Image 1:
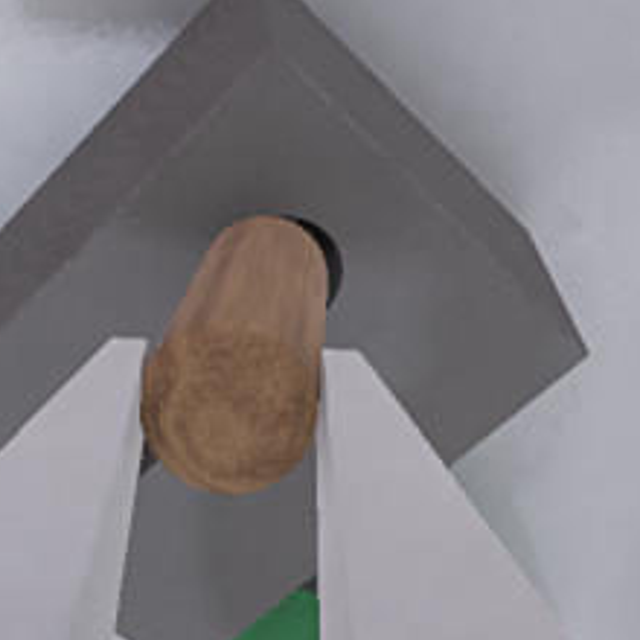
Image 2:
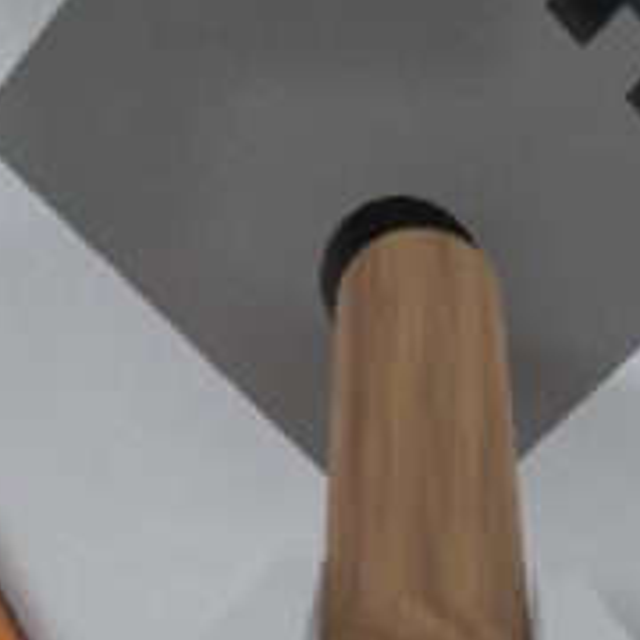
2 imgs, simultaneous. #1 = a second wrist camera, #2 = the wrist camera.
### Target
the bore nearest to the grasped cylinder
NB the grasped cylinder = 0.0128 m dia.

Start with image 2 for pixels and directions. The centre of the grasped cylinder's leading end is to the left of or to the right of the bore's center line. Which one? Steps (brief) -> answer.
Leading end at [419, 296], bore at [402, 283]
Gap along the axis ≈ 1.6 mm
Pushed straight in, it lands at [421, 292]
Its miss has a component of 19.4 px to the right
Scale that way ≈ 12.49 px/mm
Offset = 19.4 / 12.49 = 1.6 mm
=> Right
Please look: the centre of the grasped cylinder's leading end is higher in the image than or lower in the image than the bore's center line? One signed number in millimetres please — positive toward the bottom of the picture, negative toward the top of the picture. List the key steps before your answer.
Leading end at [419, 296], bore at [402, 283]
Gap along the axis ≈ 1.6 mm
Pushed straight in, it lands at [421, 292]
Its miss has a component of 8.1 px toward the bottom of the picture
Scale that way ≈ 12.93 px/mm
Offset = 8.1 / 12.93 = 0.6 mm
=> 0.6
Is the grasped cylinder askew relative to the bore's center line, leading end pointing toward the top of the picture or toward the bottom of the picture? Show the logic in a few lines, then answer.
Leading end at [419, 296]
30 mm back along its center line: [423, 521]
If it were straight, that would be at [360, 401]
The difference has a component of 124.7 px toward the bottom of the picture
At about 15.12 px/mm, that's 124.7 / 15.12 = 8.2 mm
Its tail end leans asin(8.2 / 30) = 16° that way, so its leading end points toward the top of the picture
=> Up
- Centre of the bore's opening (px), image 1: [279, 274]
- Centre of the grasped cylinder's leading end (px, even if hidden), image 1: [265, 277]
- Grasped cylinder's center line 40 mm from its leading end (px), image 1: [234, 385]
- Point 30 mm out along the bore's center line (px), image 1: [306, 438]
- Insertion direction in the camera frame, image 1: [-0.05, -0.63, 0.78]
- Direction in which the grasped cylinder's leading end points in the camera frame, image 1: [0.08, -0.39, 0.92]
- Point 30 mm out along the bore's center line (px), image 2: [340, 383]
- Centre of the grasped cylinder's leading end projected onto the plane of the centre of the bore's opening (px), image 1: [264, 269]
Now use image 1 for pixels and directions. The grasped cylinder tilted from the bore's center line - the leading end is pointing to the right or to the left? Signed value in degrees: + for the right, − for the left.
5
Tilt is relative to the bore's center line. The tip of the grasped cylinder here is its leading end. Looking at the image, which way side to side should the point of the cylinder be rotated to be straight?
Left
